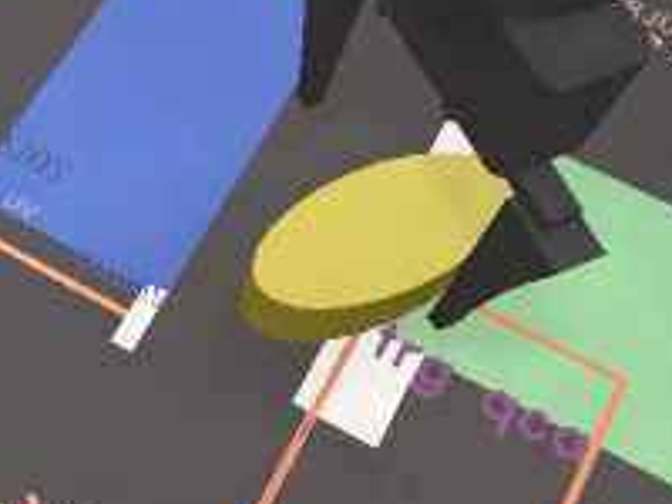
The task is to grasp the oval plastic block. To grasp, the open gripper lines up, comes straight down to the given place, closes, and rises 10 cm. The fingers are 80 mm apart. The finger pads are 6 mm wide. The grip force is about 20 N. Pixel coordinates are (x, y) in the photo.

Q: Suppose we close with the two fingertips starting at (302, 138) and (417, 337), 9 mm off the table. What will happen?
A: It's held firmly, and lifts cleanly.
